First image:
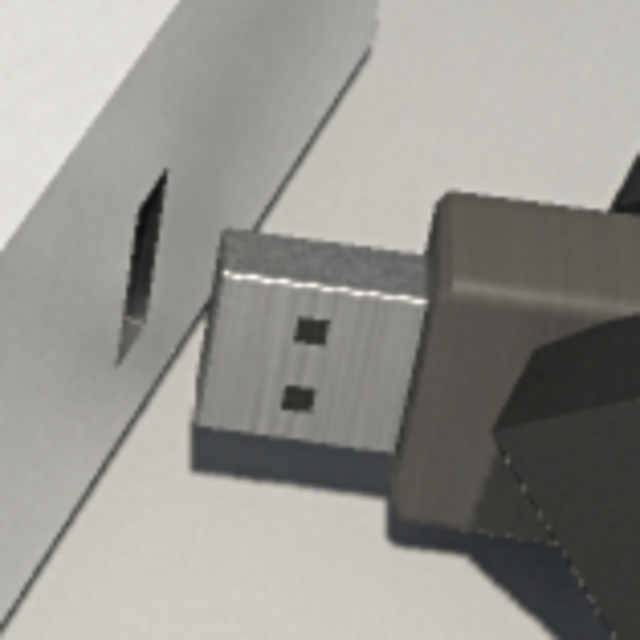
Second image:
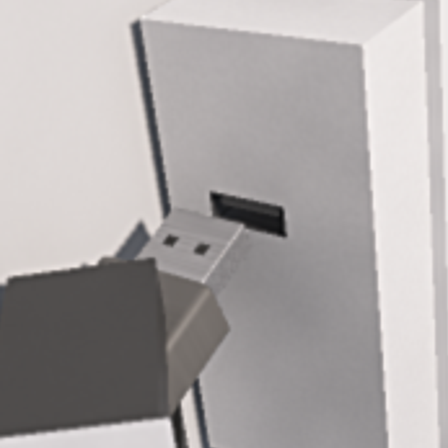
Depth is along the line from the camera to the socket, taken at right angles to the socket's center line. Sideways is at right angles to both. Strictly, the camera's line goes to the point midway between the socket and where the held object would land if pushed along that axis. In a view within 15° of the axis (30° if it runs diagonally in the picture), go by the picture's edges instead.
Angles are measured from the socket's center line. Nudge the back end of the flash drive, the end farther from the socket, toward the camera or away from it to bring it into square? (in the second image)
Toward the camera
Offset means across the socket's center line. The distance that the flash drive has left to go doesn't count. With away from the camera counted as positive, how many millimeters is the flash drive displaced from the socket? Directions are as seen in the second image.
1.9 mm
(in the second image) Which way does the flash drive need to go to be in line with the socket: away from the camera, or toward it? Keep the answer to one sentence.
It needs to go toward the camera.
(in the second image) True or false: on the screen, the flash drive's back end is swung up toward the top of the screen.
False
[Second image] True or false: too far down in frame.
False
